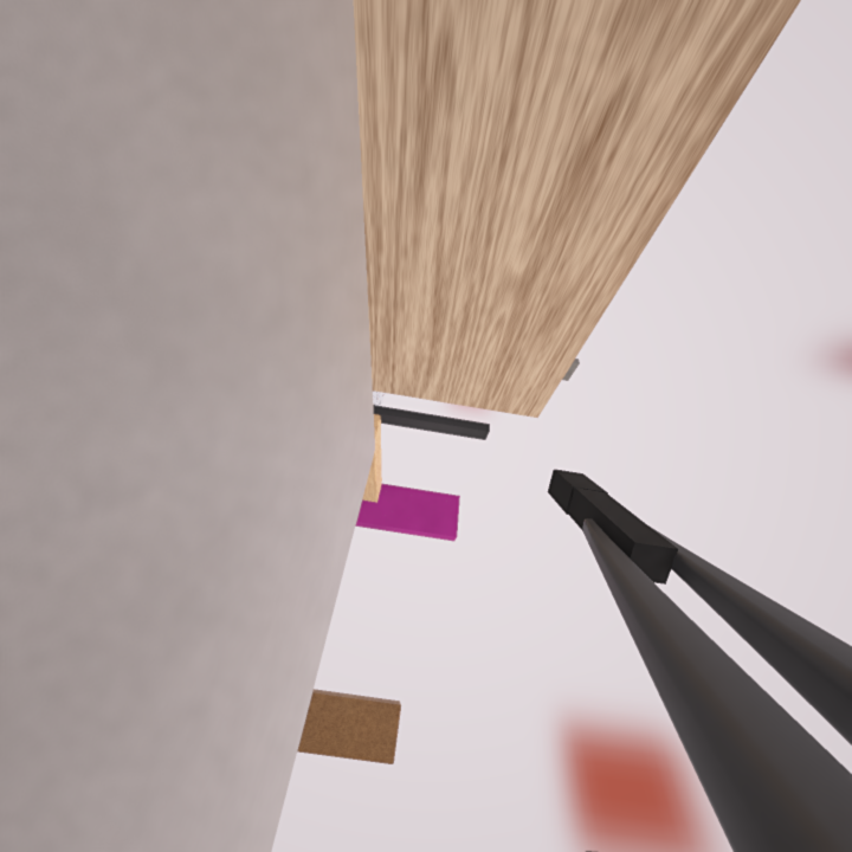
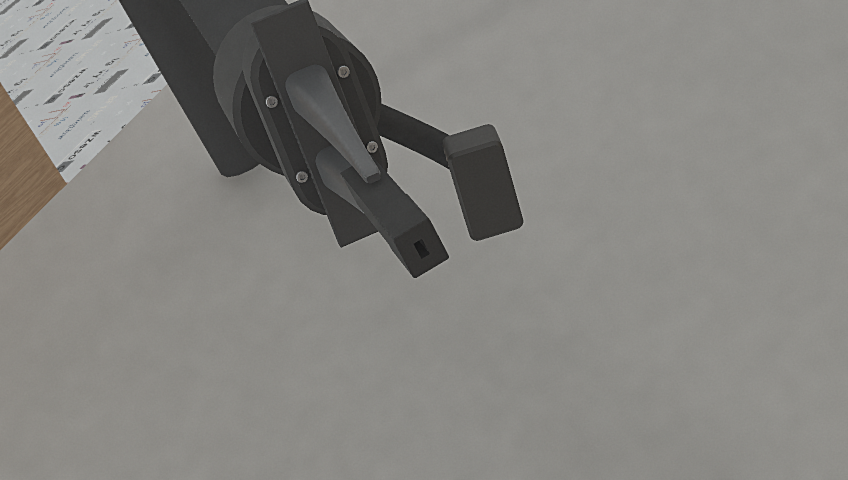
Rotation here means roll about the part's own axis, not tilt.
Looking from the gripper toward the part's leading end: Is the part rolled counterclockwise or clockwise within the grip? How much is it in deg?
Clockwise, 7°
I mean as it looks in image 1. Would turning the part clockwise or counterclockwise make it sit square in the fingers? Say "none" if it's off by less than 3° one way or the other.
Counterclockwise
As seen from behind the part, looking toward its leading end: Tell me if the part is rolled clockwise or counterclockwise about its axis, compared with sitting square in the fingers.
Clockwise
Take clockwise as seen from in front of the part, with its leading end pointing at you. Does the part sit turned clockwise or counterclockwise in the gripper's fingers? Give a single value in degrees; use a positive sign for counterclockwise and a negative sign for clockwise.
7
